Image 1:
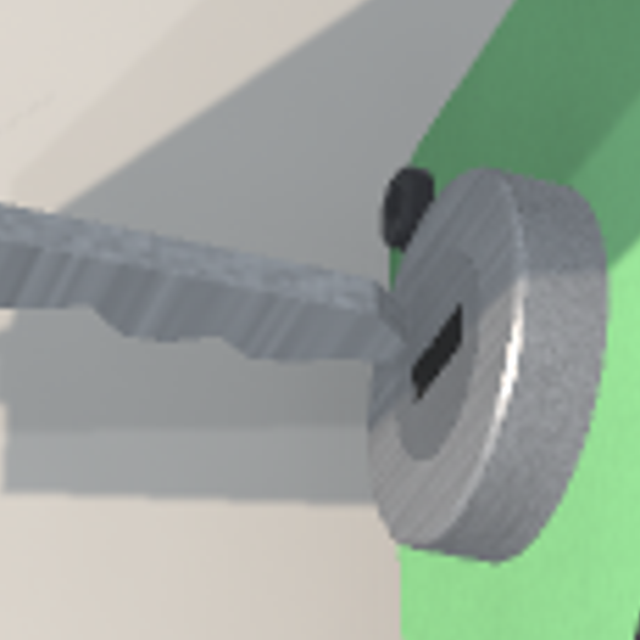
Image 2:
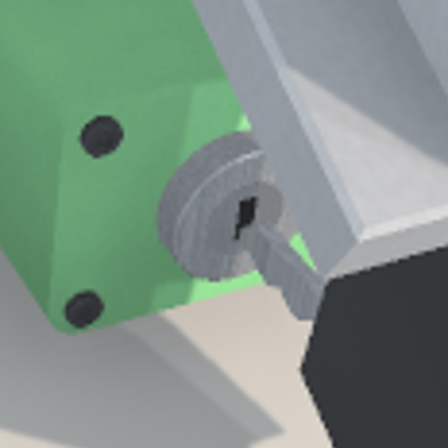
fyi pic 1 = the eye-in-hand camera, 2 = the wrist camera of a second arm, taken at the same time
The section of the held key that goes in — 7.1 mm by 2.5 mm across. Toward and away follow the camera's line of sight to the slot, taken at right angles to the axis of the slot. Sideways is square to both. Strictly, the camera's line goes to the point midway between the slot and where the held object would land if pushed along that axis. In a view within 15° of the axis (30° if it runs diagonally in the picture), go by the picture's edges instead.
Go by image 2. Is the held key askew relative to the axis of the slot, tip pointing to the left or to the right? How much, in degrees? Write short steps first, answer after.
Tip at (247, 231)
10 mm back along its center line: (284, 272)
If it were straight, that would be at (283, 272)
The difference has a component of 1.0 px to the right
At about 7.12 px/mm, that's 1.0 / 7.12 = 0.1 mm
Its rear end leans asin(0.1 / 10) = 1° that way, so its tip points to the left
So: left, 1°
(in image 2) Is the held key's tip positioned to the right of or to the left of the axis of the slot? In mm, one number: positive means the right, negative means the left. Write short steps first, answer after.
Tip at (247, 231), slot at (245, 218)
Gap along the axis ≈ 2.4 mm
Pushed straight in, it lands at (239, 221)
Its miss has a component of 6.6 px to the left
Scale that way ≈ 6.86 px/mm
Offset = 6.6 / 6.86 = 1.0 mm
So: -1.0
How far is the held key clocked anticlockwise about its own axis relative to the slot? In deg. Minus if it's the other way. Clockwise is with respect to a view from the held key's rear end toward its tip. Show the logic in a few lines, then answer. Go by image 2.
Across its tip, its midline runs from (240, 233) to (254, 229)
Matched to the slot, that would run from (240, 233) to (254, 229)
So it's rolled about 0°
So: 0
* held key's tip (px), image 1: (399, 336)
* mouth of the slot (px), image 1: (437, 355)
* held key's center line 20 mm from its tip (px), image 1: (79, 274)
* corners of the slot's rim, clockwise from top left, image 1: (461, 302), (463, 343), (414, 408), (412, 367)
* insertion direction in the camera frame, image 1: [0.90, 0.18, 0.40]
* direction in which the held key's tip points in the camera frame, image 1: [0.90, 0.16, 0.41]
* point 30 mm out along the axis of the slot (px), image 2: (358, 348)
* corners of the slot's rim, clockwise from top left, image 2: (240, 200), (257, 196), (250, 236), (233, 241)
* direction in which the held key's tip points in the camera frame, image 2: [-0.47, -0.52, 0.71]
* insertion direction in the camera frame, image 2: [-0.46, -0.52, 0.72]
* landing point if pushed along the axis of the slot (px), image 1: (435, 344)
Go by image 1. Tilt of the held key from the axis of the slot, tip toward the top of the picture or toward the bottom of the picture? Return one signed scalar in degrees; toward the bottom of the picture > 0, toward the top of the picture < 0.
-1
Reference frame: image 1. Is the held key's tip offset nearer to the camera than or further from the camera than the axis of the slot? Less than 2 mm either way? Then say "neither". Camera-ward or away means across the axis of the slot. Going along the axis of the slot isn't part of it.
neither
